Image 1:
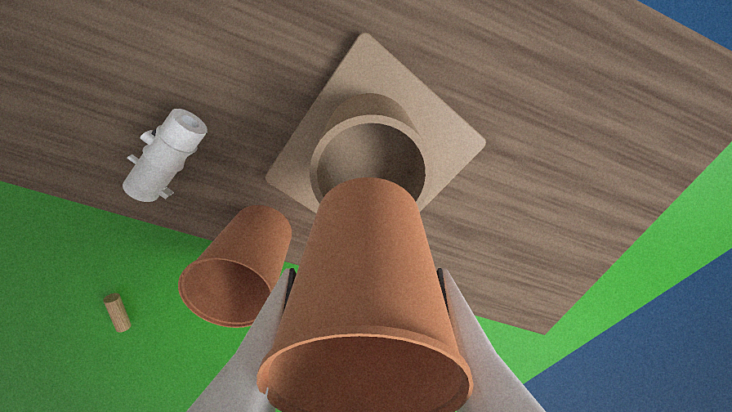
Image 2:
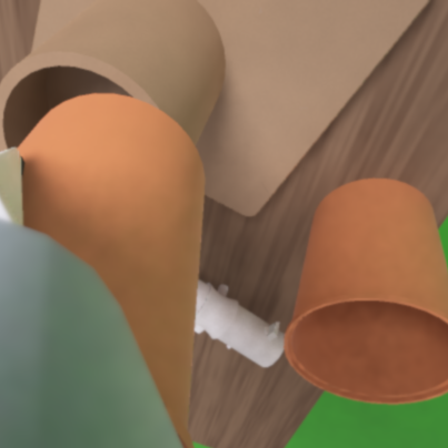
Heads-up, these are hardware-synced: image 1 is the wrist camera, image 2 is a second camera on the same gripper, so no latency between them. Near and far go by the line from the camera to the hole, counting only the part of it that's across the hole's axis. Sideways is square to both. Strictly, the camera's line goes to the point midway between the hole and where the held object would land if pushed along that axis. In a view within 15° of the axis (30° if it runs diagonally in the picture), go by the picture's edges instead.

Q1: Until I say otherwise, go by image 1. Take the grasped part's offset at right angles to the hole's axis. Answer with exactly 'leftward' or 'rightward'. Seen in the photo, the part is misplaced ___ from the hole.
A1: leftward
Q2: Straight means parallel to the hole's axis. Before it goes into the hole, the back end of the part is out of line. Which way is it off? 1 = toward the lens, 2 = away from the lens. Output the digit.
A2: 2
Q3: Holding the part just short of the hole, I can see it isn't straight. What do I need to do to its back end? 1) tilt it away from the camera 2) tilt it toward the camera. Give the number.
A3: 2
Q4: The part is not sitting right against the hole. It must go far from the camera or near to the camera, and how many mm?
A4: Near to the camera, by 16.1 mm.
